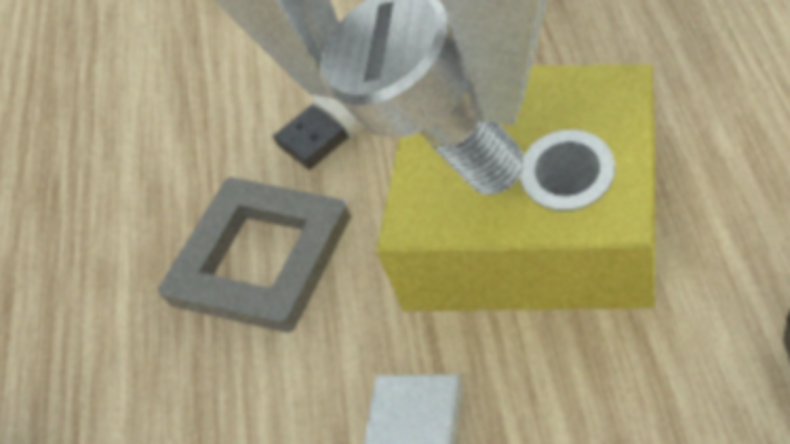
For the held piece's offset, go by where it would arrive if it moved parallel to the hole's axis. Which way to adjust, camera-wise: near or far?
Far.
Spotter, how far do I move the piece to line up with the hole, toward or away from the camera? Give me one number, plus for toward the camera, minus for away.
-1 mm
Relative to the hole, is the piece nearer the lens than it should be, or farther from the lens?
Nearer
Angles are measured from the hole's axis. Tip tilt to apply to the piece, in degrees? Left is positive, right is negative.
+17°
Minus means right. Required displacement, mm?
-13 mm
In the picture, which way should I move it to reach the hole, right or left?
right
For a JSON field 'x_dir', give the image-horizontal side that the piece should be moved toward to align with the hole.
right
